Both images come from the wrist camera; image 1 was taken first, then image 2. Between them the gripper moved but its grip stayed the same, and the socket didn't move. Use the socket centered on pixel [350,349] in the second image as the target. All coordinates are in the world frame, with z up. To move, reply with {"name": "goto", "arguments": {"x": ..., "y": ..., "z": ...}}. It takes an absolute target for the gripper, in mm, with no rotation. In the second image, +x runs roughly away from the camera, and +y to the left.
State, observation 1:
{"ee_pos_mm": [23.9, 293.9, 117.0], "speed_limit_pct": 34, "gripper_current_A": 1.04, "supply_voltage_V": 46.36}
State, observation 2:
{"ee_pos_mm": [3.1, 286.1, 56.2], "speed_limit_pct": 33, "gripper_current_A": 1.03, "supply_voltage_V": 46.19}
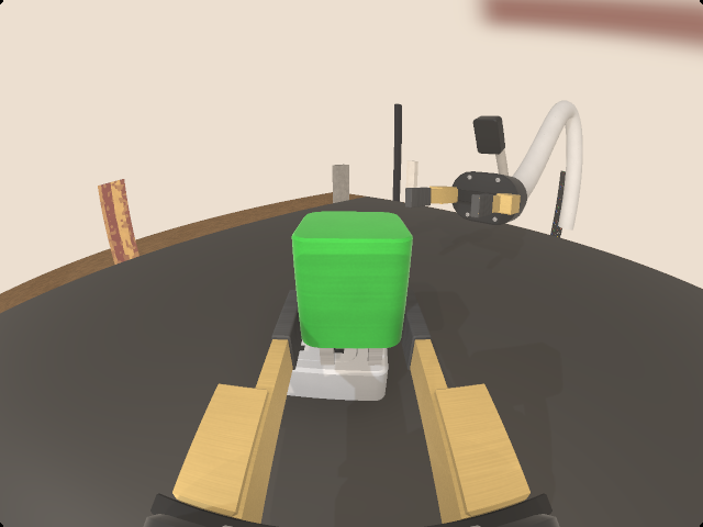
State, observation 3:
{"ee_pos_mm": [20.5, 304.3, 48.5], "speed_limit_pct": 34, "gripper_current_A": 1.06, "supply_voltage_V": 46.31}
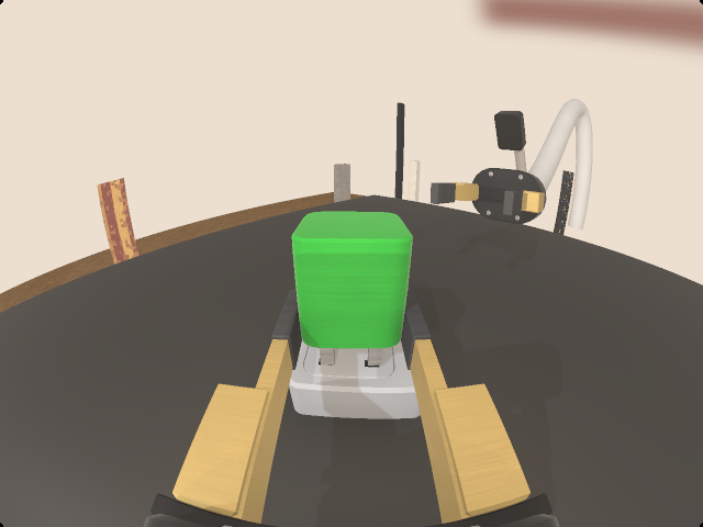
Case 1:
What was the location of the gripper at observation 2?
[3.1, 286.1, 56.2]

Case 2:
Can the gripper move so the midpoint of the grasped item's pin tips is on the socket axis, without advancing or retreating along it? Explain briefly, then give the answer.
Now at [20.5, 304.3, 48.5]
Move by [1.3, 0.6, 0.0]
x: 20.5 + 1.3 = 21.8
y: 304.3 + 0.6 = 304.9
z: 48.5 + 0.0 = 48.5
So: {"name": "goto", "arguments": {"x": 21.8, "y": 304.9, "z": 48.5}}
